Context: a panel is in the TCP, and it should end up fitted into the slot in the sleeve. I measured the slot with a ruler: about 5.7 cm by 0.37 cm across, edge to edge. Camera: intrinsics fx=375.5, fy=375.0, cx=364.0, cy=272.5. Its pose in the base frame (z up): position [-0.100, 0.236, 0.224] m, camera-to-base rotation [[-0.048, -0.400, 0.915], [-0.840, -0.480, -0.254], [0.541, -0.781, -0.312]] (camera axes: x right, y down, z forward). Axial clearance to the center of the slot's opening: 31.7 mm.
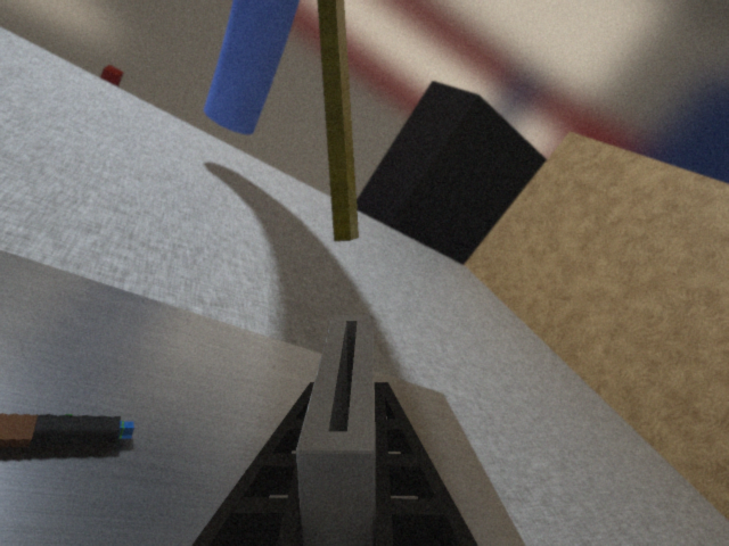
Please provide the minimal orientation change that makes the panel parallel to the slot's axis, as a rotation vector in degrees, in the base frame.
[3, -8, 5]
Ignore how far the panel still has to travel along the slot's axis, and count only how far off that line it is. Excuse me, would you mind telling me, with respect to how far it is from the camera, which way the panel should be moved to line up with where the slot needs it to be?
Nearer the camera
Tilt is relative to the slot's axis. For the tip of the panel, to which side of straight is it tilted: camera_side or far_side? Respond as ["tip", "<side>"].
["tip", "camera_side"]
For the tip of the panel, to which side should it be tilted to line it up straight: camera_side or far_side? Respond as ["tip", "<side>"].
["tip", "far_side"]
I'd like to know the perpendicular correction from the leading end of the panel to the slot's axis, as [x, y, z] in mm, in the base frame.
[-7.9, 1.9, 0.2]
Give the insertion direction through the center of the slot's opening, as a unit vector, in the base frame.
[-0.15, -0.53, -0.83]
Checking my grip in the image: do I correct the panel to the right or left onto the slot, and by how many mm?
Left, 1.4 mm
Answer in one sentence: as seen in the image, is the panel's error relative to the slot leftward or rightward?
Its error is rightward.
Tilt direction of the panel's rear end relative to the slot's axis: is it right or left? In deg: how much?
3 degrees left
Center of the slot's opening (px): [346, 361]
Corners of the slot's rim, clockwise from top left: [346, 320], [357, 320], [347, 431], [328, 431]
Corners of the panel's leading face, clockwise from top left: [333, 241], [349, 238], [358, 237], [351, 240]
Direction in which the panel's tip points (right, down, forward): [0.06, 0.99, 0.10]
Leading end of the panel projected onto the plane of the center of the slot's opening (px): [351, 347]
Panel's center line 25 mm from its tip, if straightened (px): [348, 140]
